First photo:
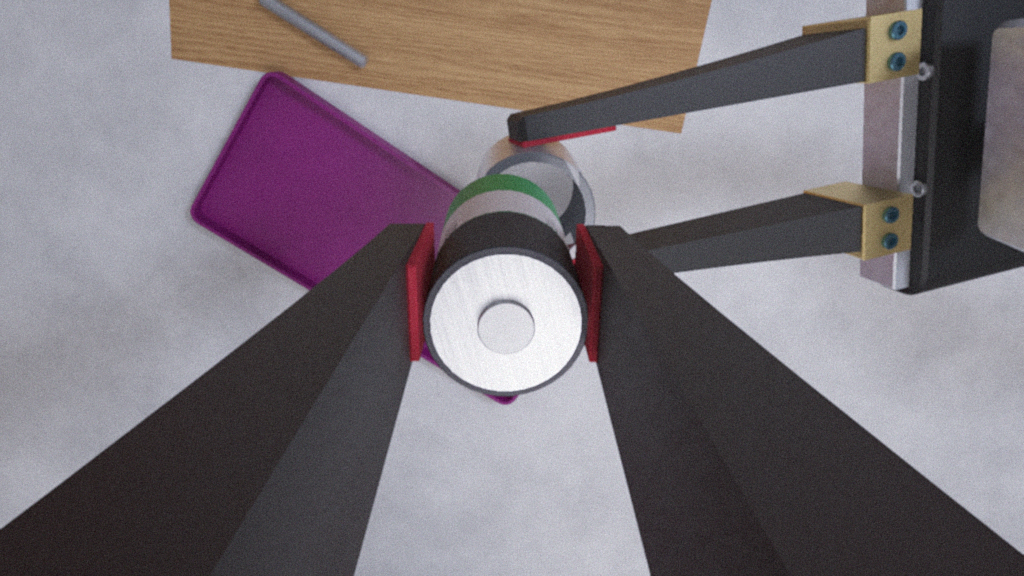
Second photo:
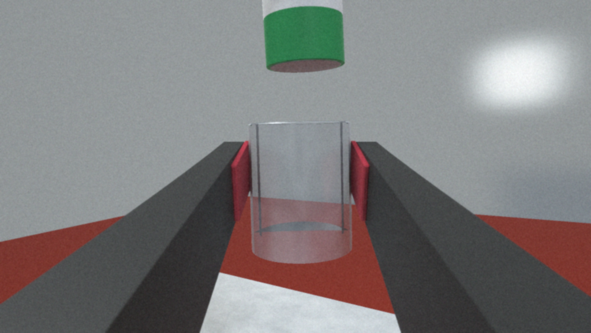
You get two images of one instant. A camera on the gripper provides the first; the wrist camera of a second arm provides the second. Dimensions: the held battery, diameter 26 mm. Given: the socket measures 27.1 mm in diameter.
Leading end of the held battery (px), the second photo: (305, 67)
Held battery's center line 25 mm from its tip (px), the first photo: (503, 268)
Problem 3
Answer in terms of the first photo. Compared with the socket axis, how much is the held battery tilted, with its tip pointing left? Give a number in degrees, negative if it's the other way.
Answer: 1
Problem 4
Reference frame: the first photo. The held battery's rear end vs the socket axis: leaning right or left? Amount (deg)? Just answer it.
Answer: 1 deg right
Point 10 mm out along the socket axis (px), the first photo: (534, 225)
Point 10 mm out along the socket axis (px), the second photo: (298, 91)
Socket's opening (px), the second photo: (299, 123)
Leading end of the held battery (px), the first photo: (502, 229)
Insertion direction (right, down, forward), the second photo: [0.02, 1.00, 0.07]
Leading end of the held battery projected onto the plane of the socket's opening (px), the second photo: (306, 123)
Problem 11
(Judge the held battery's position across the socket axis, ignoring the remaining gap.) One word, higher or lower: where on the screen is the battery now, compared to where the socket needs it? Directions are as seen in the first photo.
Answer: higher
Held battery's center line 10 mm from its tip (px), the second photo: (303, 36)
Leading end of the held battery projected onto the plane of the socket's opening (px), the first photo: (502, 210)
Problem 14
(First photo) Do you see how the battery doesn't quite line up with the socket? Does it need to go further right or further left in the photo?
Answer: It needs to go further right.
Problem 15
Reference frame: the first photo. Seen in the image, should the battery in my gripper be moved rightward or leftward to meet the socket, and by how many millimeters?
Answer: Rightward, 7.6 mm
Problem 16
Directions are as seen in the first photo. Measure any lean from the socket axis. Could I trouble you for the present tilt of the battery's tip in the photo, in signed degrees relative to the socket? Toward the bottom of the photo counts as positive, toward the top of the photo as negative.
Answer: -2°
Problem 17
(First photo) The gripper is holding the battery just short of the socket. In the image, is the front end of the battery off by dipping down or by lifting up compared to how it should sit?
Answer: up
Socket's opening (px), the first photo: (532, 215)
